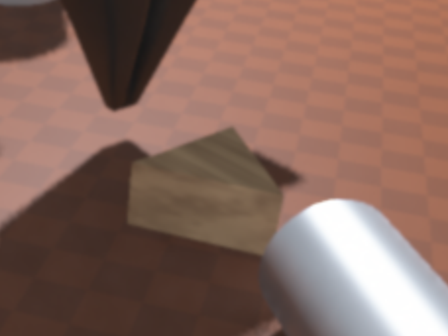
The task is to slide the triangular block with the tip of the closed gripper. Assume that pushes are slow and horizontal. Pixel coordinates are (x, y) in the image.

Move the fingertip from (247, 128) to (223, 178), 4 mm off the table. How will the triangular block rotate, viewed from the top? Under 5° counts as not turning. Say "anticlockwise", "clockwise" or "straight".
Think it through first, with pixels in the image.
In the image, it goes mostly down.
The center of mass is at (211, 190). Projected to the push's height, it's at (209, 206).
The push's line passes through the center of mass.
Pushing down, through the center of mass, slides it with almost no turn.
Answer: straight
